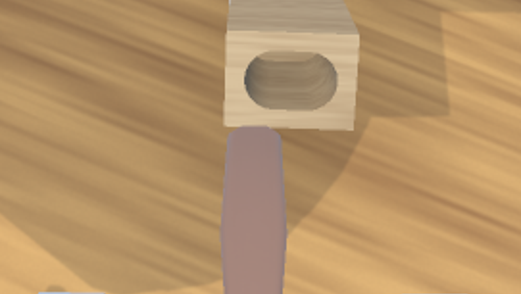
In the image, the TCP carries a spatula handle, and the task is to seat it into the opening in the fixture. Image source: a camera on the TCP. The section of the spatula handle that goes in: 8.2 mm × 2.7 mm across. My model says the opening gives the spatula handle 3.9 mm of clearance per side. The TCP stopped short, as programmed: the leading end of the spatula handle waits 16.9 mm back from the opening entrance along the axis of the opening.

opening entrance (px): (291, 80)
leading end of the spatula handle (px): (254, 130)
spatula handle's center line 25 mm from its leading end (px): (253, 192)
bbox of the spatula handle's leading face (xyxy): [238, 125, 270, 135]
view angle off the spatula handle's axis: 19°
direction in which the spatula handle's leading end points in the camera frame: [-0.03, -0.40, 0.92]
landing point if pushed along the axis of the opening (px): (254, 100)
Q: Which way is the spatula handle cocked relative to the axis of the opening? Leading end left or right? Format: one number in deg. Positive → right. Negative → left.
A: 0
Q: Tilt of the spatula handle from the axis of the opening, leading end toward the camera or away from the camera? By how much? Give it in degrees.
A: 1° toward
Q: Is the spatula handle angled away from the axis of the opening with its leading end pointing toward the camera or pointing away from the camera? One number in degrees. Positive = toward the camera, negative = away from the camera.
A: 1
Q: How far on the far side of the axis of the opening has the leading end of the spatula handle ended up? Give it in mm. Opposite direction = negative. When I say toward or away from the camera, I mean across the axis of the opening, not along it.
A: 3.0
